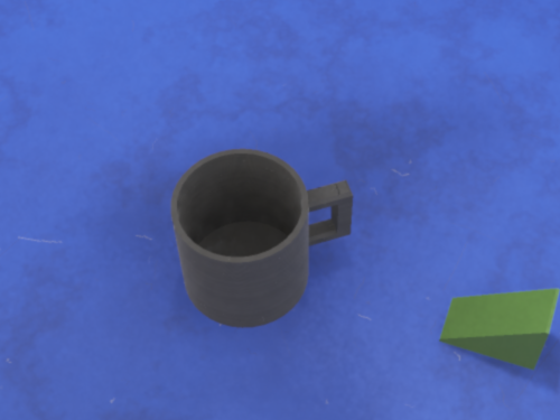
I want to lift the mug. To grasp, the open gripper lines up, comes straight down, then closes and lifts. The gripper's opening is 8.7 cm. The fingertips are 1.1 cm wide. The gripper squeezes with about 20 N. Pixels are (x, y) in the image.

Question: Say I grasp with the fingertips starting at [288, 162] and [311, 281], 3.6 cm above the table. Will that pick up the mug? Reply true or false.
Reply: true
